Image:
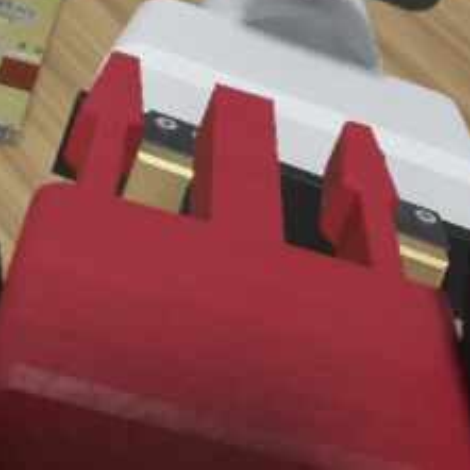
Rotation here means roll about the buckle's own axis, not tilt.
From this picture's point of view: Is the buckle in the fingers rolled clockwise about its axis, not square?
yes
